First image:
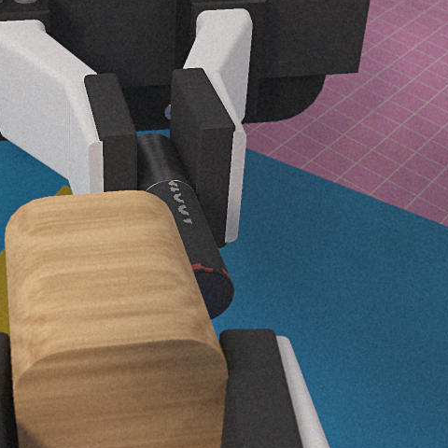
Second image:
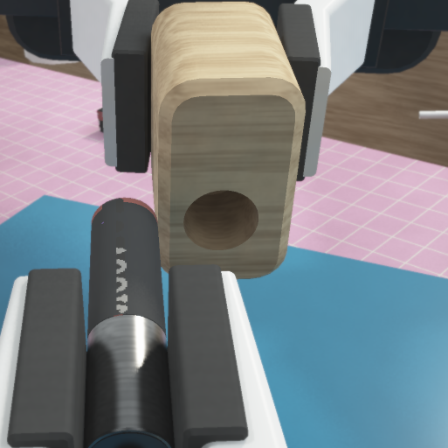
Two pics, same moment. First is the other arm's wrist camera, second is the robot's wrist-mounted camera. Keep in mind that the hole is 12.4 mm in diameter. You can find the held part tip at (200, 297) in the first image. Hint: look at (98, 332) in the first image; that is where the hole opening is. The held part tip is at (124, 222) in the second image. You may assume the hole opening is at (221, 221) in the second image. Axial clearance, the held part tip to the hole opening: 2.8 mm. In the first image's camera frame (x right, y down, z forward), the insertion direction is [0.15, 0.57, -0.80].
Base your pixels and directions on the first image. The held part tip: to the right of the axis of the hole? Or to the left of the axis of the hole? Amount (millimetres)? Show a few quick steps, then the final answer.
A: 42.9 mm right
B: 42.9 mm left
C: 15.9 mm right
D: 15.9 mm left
Tip at (200, 297), hole at (98, 332)
Gap along the axis ≈ 2.8 mm
Pushed straight in, it lands at (204, 309)
Its miss has a component of 108.7 px to the right
Scale that way ≈ 6.83 px/mm
Offset = 108.7 / 6.83 = 15.9 mm
Answer: C
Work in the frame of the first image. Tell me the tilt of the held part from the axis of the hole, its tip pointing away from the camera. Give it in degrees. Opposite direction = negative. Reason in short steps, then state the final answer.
Tip at (200, 297)
30 mm back along its center line: (163, 194)
If it were straight, that would be at (163, 194)
The difference has a component of 0.0 px nearer to the camera
At about 4.71 px/mm, that's 0.0 / 4.71 = 0.0 mm
Its rear end leans asin(0.0 / 30) = 0° that way
Answer: 0
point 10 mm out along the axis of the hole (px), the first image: (90, 290)
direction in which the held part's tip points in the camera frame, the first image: [0.15, 0.57, -0.80]
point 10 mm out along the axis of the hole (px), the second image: (228, 260)
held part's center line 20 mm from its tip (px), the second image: (126, 311)
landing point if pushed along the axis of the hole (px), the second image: (124, 212)
